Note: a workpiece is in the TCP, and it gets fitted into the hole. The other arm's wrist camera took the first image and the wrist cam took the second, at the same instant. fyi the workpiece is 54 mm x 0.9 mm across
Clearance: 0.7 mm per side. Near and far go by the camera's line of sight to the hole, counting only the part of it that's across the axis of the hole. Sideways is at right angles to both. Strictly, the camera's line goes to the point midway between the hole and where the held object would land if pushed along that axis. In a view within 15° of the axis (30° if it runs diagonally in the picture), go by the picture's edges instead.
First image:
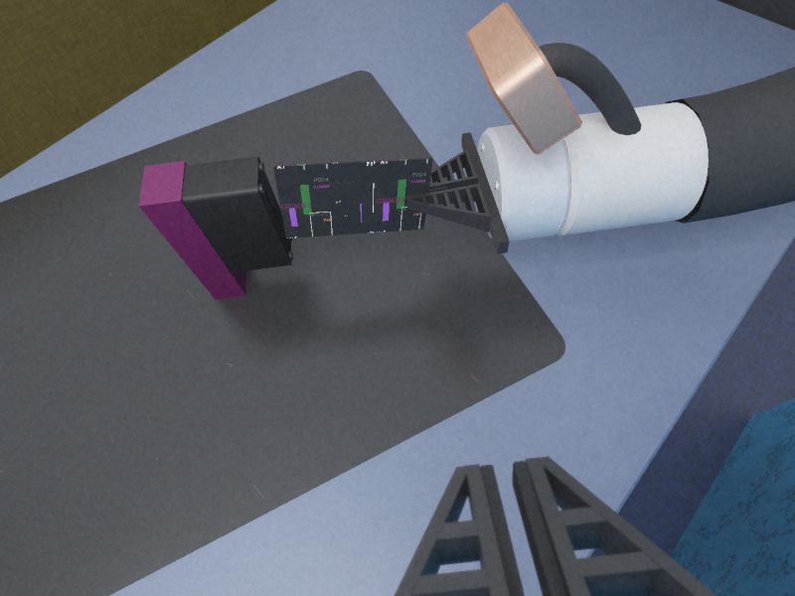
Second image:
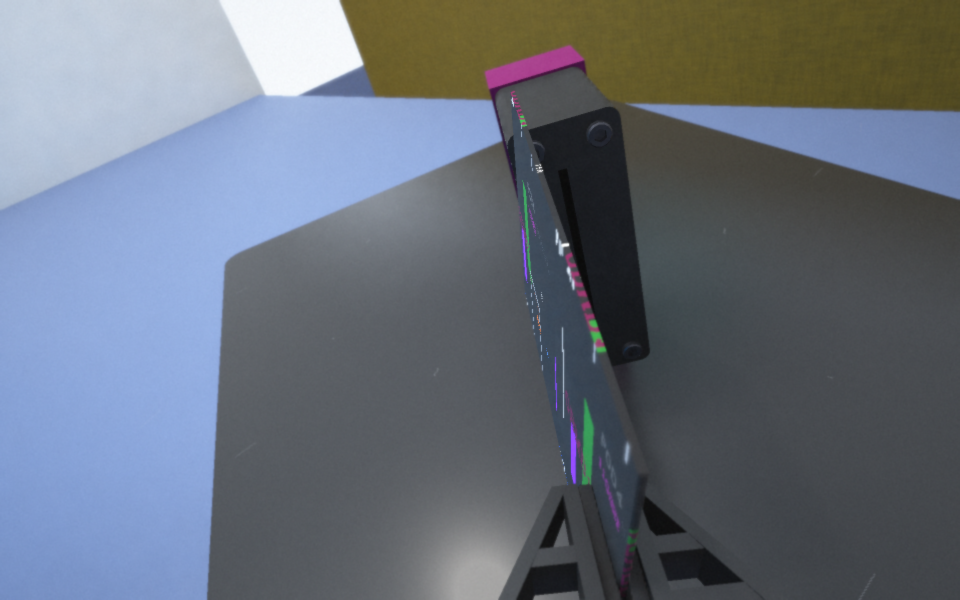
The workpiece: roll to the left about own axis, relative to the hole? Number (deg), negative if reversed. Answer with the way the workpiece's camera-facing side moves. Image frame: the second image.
-9
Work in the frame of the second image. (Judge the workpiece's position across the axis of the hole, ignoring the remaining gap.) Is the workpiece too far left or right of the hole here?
left
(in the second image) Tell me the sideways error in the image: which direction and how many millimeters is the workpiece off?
Left, 9.8 mm
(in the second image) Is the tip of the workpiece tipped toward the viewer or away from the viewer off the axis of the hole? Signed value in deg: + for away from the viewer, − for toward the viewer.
-7
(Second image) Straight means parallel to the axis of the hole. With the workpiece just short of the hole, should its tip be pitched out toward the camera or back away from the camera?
Back away from the camera
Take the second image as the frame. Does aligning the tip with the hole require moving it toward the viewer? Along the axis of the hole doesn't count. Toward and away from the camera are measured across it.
No
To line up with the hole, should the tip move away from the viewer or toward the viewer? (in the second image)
Away
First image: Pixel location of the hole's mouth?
(276, 217)
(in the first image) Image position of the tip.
(280, 204)
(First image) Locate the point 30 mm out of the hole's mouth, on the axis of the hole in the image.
(323, 211)
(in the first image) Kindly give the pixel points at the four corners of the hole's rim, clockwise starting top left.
(263, 186), (286, 240), (286, 243), (263, 189)
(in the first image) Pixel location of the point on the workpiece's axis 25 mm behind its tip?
(324, 202)
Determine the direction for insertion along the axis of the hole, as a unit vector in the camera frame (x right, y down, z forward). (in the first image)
[-0.99, 0.13, -0.02]
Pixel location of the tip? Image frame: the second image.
(520, 205)
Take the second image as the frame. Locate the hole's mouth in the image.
(581, 262)
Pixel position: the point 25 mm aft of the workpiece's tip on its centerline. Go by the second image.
(537, 271)
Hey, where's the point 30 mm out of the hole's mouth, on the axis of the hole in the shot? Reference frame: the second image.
(607, 331)
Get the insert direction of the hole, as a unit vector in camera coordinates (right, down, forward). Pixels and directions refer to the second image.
[-0.05, -0.57, 0.82]
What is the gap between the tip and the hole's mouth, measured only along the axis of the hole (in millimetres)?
8.8 mm
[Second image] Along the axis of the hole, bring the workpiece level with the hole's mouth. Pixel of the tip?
(516, 190)
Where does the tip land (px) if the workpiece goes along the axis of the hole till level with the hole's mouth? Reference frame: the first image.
(264, 206)
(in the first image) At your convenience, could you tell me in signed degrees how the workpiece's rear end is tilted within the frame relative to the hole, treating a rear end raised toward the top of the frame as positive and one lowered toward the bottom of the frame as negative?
-4°
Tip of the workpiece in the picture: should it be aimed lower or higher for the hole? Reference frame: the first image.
lower
